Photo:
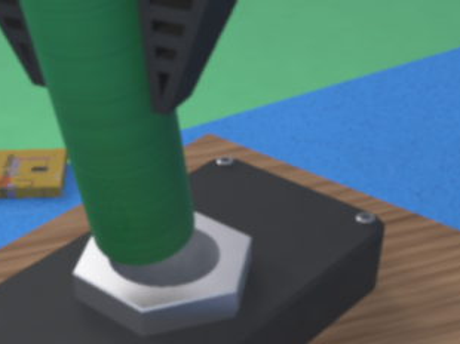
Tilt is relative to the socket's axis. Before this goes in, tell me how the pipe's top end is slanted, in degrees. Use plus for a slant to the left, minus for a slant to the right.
+7°
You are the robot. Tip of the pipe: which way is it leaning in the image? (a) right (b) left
a
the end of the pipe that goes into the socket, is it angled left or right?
right
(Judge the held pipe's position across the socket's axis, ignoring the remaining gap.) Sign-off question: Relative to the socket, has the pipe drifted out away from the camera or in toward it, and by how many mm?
In toward the camera, 5 mm
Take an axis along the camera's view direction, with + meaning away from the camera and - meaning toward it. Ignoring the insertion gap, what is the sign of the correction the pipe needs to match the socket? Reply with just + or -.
+
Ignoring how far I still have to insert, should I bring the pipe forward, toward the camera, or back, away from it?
I should bring it back.
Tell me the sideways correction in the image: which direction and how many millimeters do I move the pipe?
Right, 4 mm
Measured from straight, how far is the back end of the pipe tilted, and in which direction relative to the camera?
14°, toward the camera
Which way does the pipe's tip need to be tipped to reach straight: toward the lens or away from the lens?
Toward the lens, by 14°.
